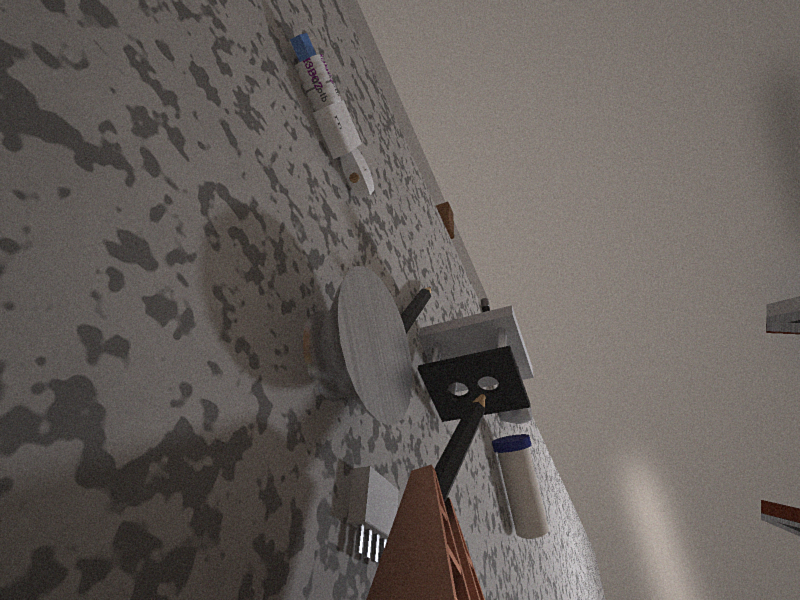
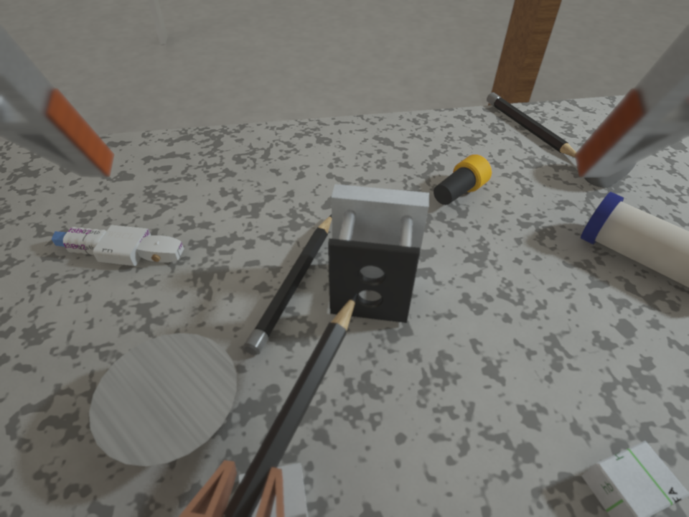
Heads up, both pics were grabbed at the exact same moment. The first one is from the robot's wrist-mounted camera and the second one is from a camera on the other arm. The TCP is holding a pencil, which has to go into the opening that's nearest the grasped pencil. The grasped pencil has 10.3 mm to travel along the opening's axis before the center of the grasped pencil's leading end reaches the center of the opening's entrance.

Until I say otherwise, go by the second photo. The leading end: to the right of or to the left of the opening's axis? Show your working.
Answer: Leading end at (356, 293), opening at (371, 275)
Gap along the axis ≈ 10.3 mm
Pushed straight in, it lands at (359, 274)
Its miss has a component of 12.4 px left
Scale that way ≈ 2.46 px/mm
Offset = 12.4 / 2.46 = 5.0 mm
=> left
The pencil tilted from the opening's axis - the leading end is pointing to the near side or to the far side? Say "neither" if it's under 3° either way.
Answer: near side
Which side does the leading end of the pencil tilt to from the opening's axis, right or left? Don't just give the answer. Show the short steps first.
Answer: Leading end at (356, 293)
50 mm back along its center line: (294, 409)
If it were straight, that would be at (336, 415)
The difference has a component of 44.3 px left
At about 3.08 px/mm, that's 44.3 / 3.08 = 14.4 mm
Its back end leans asin(14.4 / 50) = 17° that way, so its leading end points right
=> right
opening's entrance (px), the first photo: (488, 386)
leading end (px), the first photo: (484, 392)
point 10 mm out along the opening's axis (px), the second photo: (368, 294)
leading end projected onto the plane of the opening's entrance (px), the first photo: (485, 378)
